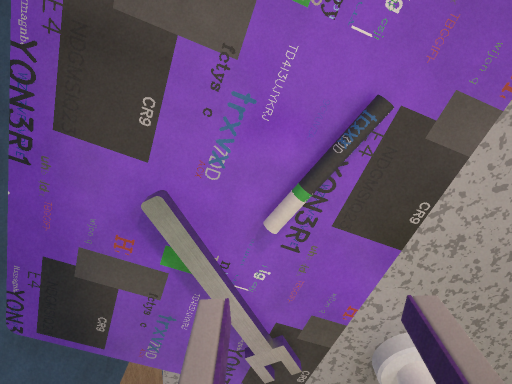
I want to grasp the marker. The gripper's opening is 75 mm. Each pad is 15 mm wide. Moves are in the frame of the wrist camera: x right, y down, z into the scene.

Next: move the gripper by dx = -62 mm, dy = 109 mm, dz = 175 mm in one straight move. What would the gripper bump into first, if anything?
Nothing

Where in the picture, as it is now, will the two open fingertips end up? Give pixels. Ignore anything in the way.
[186, 344] and [257, 343]

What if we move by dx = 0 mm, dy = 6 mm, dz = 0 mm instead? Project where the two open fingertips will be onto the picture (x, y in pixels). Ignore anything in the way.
[230, 325] and [403, 322]

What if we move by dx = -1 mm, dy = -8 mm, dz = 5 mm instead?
[229, 289] and [396, 286]

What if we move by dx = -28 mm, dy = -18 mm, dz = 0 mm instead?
[165, 268] and [337, 265]

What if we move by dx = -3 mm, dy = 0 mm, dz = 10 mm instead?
[225, 301] and [384, 298]
